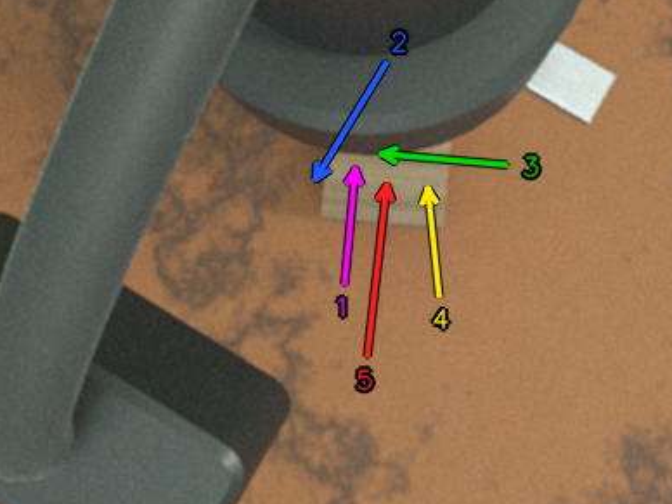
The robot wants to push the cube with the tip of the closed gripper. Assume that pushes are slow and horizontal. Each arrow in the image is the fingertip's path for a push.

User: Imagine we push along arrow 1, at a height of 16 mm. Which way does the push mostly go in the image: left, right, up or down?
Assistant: up

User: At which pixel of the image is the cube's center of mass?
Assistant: [388, 167]

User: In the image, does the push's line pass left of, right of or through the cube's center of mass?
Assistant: Left of it

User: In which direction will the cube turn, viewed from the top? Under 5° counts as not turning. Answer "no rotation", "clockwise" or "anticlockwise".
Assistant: clockwise
